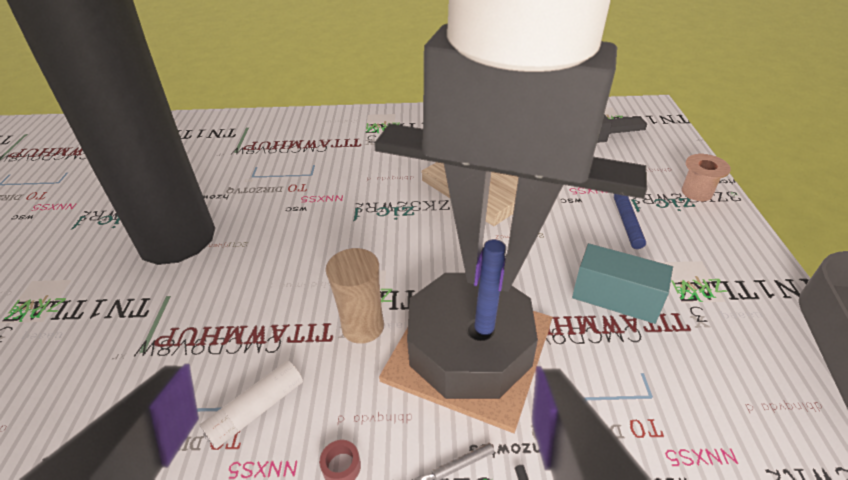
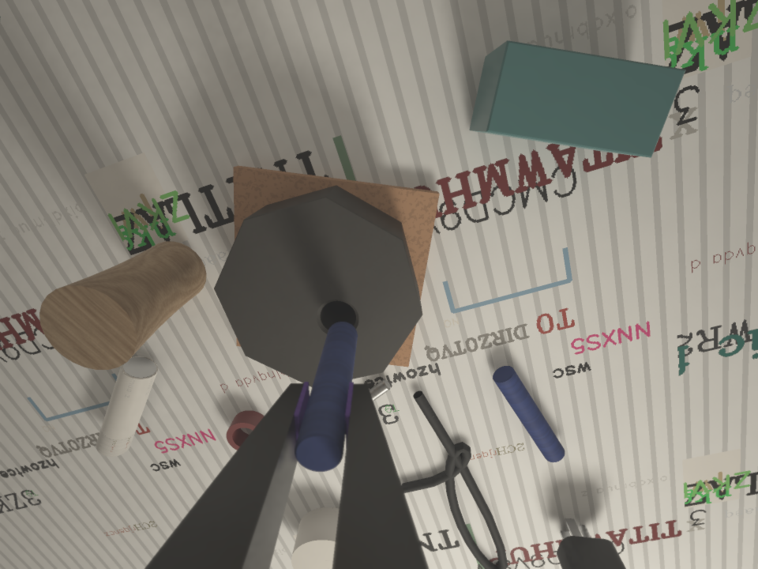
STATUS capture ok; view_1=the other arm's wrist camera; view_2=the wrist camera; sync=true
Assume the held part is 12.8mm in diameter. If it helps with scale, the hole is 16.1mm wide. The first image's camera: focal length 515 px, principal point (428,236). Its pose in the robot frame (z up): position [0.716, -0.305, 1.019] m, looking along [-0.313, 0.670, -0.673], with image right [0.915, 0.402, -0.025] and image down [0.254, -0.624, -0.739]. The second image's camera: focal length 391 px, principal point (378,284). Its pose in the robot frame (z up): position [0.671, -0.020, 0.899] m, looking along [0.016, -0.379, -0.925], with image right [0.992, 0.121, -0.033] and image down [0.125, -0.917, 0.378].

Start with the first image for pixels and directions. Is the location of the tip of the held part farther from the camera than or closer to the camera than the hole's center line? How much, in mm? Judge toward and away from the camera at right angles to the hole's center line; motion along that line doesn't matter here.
3.9 mm closer
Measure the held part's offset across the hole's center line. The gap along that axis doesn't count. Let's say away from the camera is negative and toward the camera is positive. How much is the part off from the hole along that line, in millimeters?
+3.9 mm
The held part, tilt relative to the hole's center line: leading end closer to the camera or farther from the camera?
closer
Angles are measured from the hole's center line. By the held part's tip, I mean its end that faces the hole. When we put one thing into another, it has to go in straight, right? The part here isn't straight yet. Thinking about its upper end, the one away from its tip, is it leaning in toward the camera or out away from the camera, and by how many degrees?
Out away from the camera, 2.6 degrees.
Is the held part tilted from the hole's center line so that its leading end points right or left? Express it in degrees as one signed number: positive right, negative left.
-2.1
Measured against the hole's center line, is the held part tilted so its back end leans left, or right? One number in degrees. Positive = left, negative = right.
-2.1
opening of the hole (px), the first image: (480,329)
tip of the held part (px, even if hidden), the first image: (484,326)
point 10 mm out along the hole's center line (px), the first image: (481,319)
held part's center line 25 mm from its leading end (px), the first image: (487,300)
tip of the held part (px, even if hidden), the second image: (342,334)
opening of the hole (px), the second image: (337,318)
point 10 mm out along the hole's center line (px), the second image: (334,329)
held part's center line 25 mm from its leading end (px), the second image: (336,365)
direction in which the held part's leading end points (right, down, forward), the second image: [0.00, -0.33, 0.94]
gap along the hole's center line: 8.1 mm
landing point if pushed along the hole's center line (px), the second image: (344,325)
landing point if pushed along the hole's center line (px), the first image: (483,334)
